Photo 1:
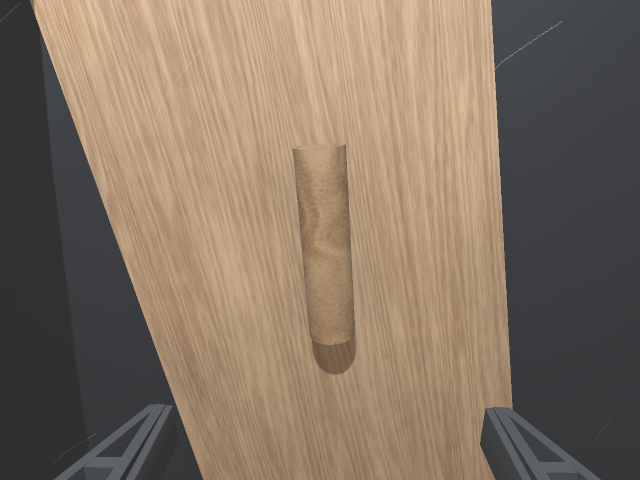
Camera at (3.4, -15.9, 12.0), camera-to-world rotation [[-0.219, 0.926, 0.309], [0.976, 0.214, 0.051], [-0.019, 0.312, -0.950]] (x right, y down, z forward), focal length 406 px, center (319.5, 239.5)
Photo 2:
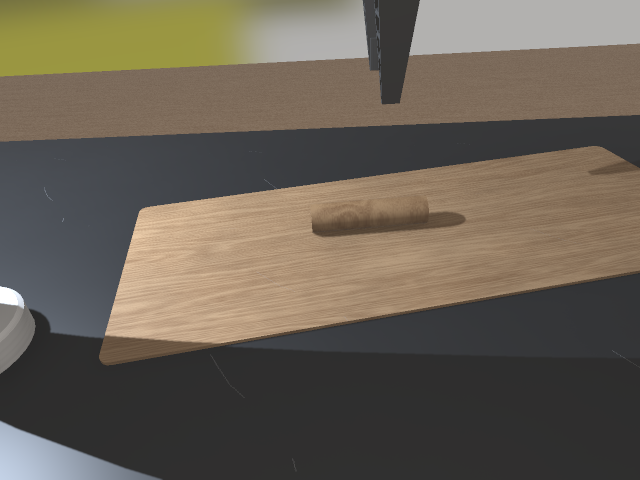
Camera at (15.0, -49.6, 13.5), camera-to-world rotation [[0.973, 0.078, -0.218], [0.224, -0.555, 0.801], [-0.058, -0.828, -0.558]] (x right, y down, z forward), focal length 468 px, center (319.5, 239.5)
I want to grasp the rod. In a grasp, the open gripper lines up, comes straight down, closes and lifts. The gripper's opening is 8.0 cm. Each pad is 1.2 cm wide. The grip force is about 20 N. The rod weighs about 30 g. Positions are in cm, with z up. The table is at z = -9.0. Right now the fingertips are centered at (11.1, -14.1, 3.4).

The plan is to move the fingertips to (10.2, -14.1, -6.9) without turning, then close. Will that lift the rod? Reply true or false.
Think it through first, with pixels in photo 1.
Open fingertips: (251, 256) and (412, 256)
Their height above the table: 2.1 cm
Way in: clear.
The fingers overlap it by 0.5 cm from their tips.
They meet a corner or a slope.
That's too steep for friction to hold.
Answer: false
